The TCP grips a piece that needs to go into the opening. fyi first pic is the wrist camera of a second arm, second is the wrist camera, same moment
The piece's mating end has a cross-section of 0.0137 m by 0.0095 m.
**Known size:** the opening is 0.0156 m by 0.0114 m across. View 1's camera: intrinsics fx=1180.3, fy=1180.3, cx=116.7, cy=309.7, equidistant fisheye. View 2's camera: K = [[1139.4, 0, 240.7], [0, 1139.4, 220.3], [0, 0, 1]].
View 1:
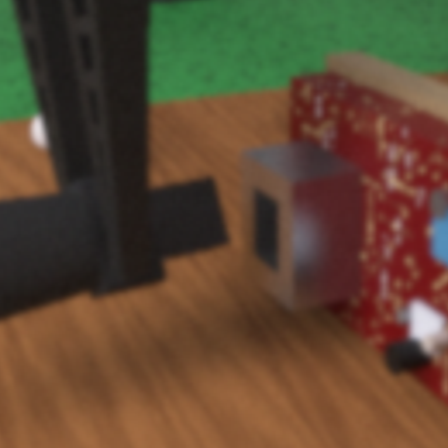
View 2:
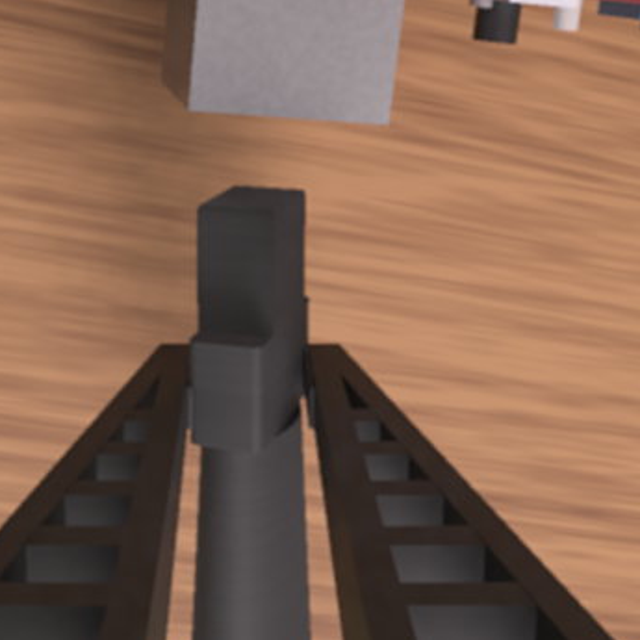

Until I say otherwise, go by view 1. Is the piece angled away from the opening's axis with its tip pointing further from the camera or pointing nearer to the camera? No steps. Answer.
Further
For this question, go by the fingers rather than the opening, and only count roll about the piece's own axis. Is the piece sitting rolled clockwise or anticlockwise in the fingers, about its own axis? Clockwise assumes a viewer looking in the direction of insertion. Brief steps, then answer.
Across its tip, its midline runs from (204, 182) to (221, 245)
Square in the fingers, that would run from (209, 181) to (216, 245)
So it's rolled about 18° anticlockwise
=> Anticlockwise
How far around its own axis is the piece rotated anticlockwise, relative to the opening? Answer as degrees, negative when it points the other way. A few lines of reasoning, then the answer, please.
Across its tip, its midline runs from (204, 182) to (221, 245)
Matched to the opening, that would run from (212, 182) to (213, 244)
So it's rolled about 28° anticlockwise
=> 28
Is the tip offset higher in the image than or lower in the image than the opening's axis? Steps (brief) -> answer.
Tip at (213, 213), opening at (265, 229)
Gap along the axis ≈ 10.9 mm
Pushed straight in, it lands at (262, 204)
Its miss has a component of 25.5 px toward the top of the picture
Scale that way ≈ 4.96 px/mm
Offset = 25.5 / 4.96 = 5.1 mm
=> Higher
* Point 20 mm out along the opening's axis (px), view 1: (174, 247)
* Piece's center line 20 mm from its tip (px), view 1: (122, 232)
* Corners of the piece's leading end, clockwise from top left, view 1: (195, 186), (214, 177), (231, 241), (211, 249)
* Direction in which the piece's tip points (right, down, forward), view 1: [0.90, -0.22, 0.37]
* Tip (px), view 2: (253, 196)
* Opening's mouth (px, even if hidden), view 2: (265, 101)
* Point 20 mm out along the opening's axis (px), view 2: (250, 259)
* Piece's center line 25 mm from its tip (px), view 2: (252, 393)
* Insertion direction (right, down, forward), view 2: [0.10, -0.97, -0.22]
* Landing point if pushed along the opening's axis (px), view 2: (262, 106)
